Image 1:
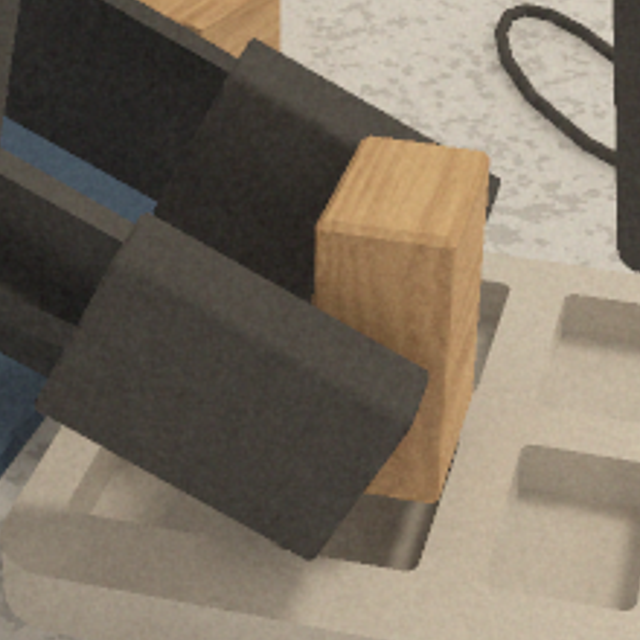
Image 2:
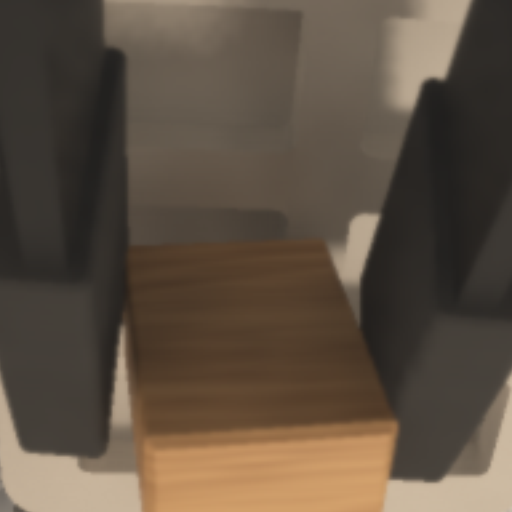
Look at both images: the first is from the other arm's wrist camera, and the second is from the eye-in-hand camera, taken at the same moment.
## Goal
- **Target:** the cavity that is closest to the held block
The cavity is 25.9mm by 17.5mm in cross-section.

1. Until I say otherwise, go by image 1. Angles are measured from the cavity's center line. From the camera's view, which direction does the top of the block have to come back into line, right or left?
Left
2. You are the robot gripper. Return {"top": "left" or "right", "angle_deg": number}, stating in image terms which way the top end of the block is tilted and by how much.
{"top": "right", "angle_deg": 1.6}
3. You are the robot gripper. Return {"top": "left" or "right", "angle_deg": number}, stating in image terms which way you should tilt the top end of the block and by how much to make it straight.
{"top": "left", "angle_deg": 1.6}
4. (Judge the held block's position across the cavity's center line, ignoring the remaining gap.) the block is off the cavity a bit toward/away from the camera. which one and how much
away, 5 mm
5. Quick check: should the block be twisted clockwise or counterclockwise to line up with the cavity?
clockwise
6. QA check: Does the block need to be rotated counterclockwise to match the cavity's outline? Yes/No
No
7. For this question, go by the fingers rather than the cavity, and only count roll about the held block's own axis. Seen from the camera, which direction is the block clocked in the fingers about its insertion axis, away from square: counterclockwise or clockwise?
counterclockwise
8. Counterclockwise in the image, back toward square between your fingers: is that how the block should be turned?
No
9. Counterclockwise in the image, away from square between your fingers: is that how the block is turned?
Yes
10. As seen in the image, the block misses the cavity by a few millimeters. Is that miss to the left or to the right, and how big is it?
To the right, 3 mm
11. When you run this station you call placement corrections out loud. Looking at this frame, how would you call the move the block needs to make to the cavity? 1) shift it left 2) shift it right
1
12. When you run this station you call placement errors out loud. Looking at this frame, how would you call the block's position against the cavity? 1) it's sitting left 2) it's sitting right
2
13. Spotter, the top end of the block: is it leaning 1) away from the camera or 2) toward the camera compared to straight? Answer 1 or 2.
1
